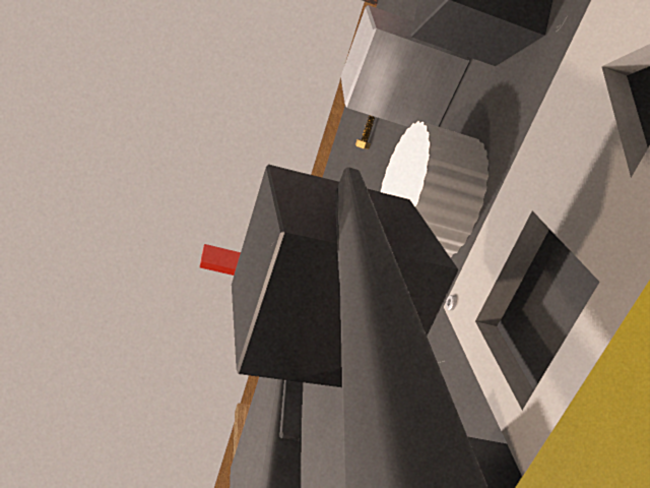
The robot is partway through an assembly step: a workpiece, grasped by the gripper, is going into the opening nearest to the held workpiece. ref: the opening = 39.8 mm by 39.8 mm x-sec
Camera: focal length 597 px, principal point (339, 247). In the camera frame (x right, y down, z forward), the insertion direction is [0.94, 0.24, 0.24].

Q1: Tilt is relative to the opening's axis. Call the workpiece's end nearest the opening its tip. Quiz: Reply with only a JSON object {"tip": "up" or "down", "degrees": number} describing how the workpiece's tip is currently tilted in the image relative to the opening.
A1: {"tip": "up", "degrees": 2.3}

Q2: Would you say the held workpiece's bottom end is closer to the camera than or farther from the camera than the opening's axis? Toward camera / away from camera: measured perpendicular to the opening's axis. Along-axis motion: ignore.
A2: closer

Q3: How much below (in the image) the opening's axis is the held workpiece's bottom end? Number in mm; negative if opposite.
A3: +4.3

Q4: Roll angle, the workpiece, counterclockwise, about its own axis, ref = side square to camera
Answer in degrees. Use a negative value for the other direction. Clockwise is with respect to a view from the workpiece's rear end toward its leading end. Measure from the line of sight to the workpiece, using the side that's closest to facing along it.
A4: -29.1

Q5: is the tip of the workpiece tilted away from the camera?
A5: yes

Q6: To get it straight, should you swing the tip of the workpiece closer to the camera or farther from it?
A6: closer
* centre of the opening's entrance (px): (527, 304)
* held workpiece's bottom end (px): (406, 292)
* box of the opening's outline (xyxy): [474, 210, 599, 410]
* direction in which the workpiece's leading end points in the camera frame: [0.93, 0.19, 0.31]
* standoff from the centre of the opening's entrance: 35.3 mm
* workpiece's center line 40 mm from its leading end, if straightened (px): (253, 255)
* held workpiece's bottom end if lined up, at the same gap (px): (408, 275)
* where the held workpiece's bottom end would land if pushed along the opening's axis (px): (526, 321)
